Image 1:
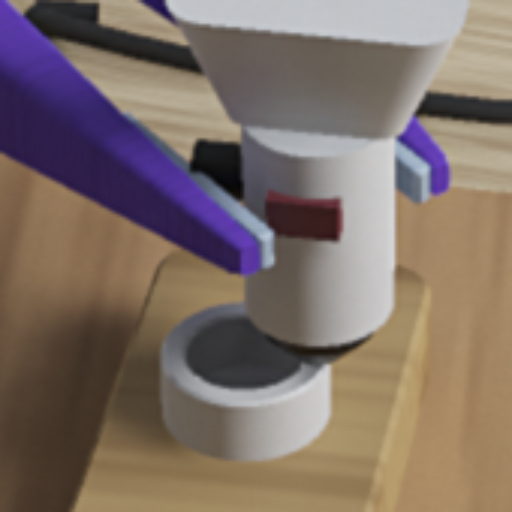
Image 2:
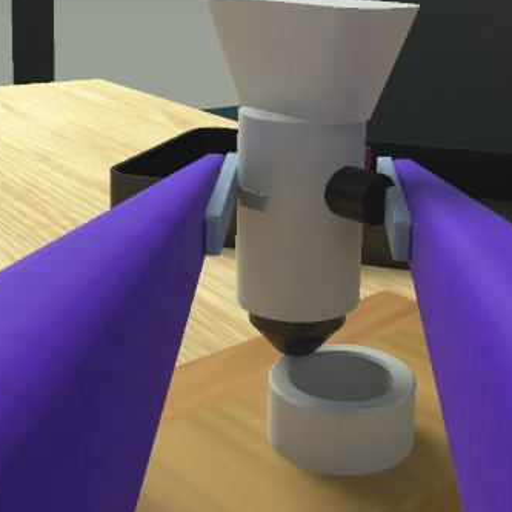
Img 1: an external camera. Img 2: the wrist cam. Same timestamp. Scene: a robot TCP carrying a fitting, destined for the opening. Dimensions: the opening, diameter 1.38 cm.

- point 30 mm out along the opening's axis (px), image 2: (349,155)
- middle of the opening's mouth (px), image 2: (342,374)
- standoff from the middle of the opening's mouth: 0.08 cm

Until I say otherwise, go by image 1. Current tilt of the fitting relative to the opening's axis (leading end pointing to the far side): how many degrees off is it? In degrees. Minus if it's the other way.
0.0
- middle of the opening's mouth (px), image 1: (245,350)
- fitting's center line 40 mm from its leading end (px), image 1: (317,66)
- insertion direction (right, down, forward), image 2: [-0.02, 0.99, 0.14]
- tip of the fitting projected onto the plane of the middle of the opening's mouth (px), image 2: (296,353)

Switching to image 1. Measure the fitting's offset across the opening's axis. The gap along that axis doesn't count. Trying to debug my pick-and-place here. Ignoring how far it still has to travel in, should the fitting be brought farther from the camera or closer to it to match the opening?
Farther

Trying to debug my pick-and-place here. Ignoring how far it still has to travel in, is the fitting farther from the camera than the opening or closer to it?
Closer
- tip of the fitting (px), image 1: (319,351)
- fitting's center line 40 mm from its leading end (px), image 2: (303,64)
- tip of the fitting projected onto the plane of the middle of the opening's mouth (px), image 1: (319,357)
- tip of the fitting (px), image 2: (296,347)
